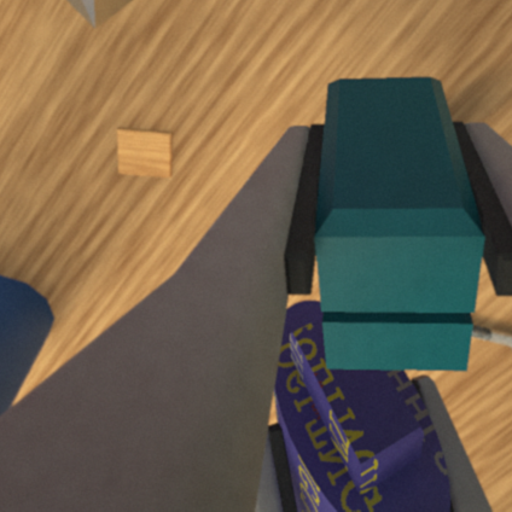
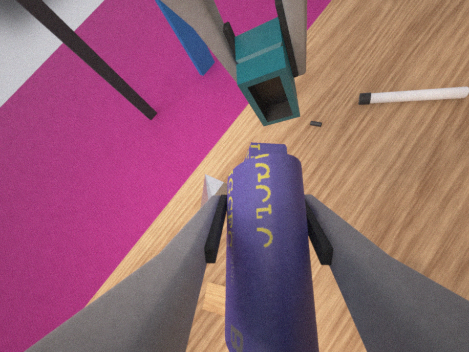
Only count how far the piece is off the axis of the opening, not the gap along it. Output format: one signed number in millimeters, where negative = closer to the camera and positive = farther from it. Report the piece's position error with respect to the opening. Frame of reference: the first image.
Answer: -2.5
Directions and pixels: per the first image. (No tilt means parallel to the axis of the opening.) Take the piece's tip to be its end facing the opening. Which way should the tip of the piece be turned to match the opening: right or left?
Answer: Left
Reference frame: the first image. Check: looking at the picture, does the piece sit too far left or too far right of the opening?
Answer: Too far left
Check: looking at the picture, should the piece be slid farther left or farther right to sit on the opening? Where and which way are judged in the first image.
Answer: Farther right
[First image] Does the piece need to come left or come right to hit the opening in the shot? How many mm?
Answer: Right, 6.4 mm
